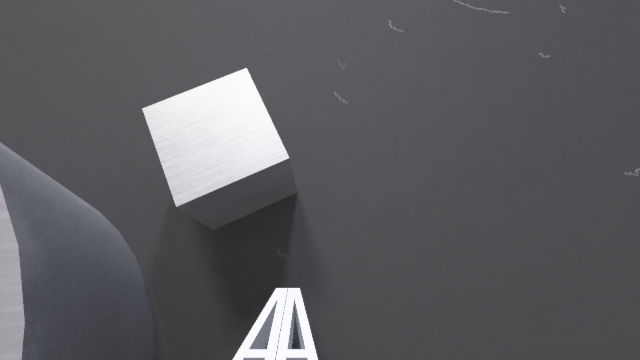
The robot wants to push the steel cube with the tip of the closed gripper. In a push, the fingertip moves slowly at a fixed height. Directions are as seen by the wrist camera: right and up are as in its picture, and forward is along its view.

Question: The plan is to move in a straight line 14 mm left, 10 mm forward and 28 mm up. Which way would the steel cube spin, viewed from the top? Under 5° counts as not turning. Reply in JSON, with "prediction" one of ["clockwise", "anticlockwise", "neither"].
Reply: {"prediction": "neither"}

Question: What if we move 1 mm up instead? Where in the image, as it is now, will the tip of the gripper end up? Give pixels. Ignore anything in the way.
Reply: (288, 290)
